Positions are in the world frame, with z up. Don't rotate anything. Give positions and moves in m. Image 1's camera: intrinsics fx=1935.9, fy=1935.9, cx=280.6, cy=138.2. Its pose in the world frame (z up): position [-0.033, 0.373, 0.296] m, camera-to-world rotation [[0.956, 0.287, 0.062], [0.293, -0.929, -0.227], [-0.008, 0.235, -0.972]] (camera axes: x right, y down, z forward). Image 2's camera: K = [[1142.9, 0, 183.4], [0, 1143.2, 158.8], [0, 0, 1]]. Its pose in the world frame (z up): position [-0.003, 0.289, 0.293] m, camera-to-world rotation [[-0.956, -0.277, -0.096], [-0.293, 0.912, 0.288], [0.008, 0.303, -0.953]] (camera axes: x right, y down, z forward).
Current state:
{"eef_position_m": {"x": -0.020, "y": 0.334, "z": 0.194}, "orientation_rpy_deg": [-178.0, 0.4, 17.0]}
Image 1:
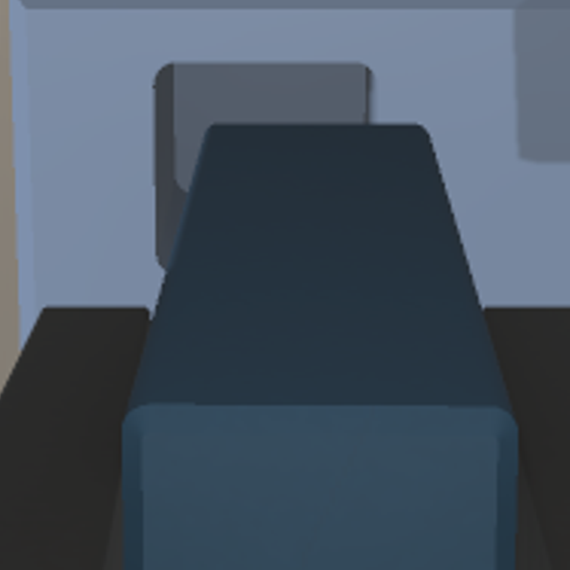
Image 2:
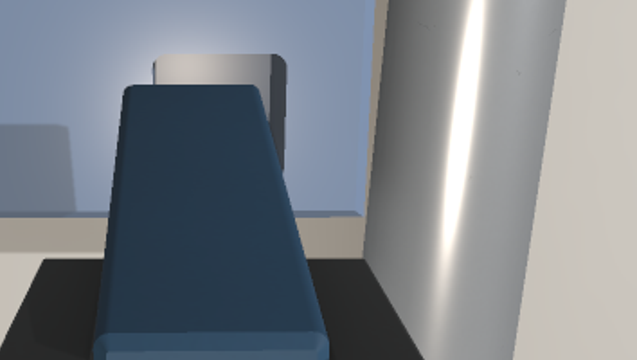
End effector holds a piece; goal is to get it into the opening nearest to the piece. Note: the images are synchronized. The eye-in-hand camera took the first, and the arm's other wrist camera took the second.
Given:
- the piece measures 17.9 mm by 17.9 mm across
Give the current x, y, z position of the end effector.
{"x": -0.020, "y": 0.334, "z": 0.194}
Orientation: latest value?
[-178.0, 0.4, 17.0]
